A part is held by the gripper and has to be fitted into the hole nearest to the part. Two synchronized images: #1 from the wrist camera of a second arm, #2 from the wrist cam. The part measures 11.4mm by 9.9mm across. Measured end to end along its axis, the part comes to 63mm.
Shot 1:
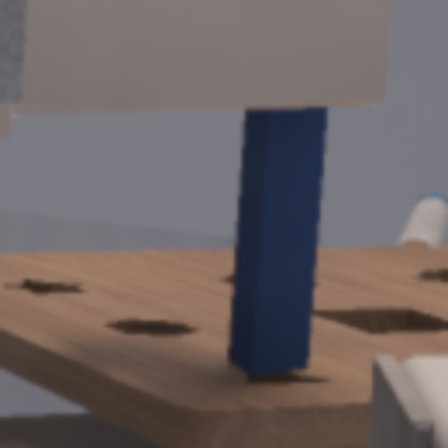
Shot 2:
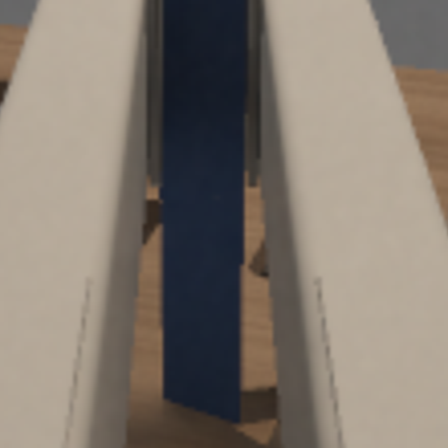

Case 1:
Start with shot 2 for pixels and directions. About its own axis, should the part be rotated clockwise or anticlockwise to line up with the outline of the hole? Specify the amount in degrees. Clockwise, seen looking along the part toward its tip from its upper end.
17 deg clockwise
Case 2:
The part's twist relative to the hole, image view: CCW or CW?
CCW
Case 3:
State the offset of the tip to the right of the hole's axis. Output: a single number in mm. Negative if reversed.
-4.5
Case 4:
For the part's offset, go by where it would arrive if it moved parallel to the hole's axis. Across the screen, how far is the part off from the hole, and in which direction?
4.5 mm to the left
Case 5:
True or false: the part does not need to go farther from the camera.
True
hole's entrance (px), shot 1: (279, 376)
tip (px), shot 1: (262, 368)
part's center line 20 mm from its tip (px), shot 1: (272, 222)
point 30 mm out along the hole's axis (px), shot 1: (295, 153)
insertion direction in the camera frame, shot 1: [-0.05, 0.98, 0.20]
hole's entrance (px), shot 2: (249, 407)
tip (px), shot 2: (214, 399)
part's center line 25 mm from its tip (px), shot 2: (214, 232)
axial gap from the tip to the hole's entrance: 0.2 mm
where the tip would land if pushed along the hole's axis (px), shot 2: (214, 400)
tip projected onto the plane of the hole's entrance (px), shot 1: (262, 369)
